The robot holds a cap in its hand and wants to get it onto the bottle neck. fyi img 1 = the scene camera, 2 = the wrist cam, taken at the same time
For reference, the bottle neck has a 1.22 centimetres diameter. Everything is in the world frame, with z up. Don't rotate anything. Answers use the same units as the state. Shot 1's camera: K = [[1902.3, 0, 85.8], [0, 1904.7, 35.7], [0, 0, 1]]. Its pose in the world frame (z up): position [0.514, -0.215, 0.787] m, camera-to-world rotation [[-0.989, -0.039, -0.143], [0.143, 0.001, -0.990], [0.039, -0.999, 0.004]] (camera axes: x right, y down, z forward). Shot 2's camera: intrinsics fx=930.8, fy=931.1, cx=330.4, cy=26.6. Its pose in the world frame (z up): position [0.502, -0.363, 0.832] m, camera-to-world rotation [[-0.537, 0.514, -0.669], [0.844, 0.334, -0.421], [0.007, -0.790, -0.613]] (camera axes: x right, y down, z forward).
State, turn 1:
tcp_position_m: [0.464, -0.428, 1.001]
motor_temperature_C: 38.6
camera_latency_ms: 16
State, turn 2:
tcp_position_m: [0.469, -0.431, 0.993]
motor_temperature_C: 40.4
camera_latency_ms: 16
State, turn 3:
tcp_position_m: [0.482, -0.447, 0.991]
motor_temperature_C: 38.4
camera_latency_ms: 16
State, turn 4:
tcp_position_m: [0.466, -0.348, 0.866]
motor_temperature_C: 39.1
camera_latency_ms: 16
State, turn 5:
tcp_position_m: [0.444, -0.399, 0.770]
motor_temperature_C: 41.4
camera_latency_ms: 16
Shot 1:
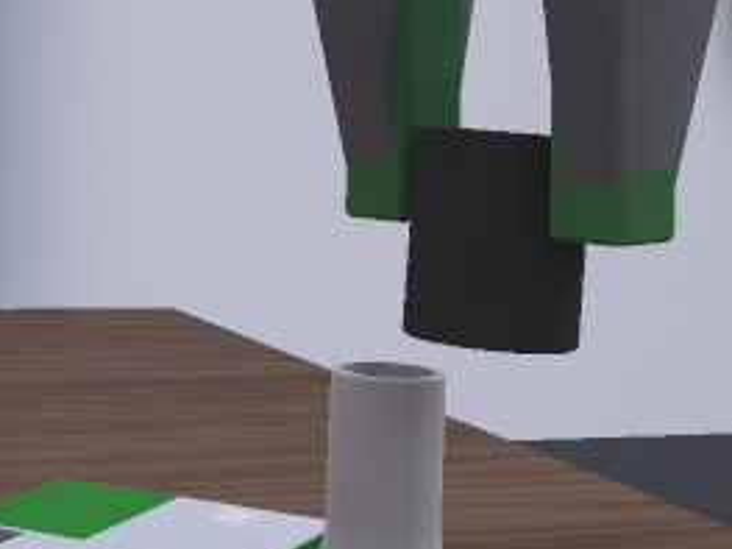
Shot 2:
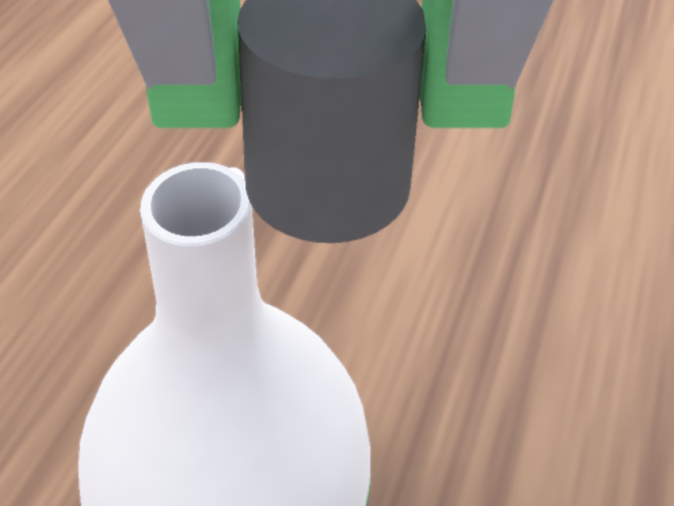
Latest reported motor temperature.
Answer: 41.4 C
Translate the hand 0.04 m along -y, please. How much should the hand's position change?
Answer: [0.000, -0.040, 0.000]
